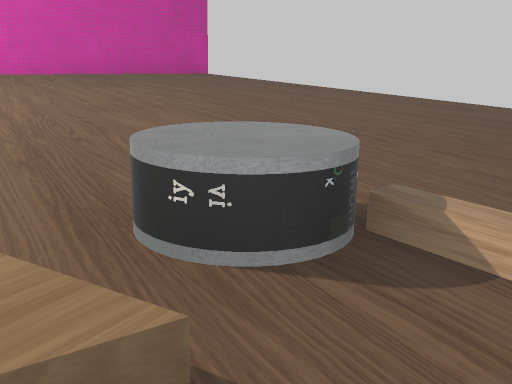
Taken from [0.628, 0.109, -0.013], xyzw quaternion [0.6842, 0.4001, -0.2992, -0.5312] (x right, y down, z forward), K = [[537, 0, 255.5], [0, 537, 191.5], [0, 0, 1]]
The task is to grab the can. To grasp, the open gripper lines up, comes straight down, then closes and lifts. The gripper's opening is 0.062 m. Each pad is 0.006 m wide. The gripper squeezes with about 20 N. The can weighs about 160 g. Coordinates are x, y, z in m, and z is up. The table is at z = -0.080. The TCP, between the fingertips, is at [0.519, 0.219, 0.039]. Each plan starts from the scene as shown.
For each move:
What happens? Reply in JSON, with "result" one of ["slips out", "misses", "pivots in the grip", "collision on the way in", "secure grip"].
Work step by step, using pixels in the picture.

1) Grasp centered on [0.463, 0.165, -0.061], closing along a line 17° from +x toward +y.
Open fingertips: [97, 182] and [213, 218]
Their height above the table: 0.019 m
Way in: clear.
The fingers overlap it by 0.016 m from their tips.
They meet a corner or a slope.
That's too steep for friction to hold.
Answer: {"result": "slips out"}

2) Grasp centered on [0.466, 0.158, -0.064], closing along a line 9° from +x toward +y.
Open fingertips: [92, 190] and [182, 237]
Their height above the table: 0.016 m
Way in: clear.
Between the pads: nothing. They close 0.005 m to the side of it.
Answer: {"result": "misses"}
